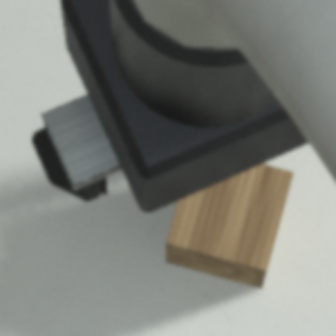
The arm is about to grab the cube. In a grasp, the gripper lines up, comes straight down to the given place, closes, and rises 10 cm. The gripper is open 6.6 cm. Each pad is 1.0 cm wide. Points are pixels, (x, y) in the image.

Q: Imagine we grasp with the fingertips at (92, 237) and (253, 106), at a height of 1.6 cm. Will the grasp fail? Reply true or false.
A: true
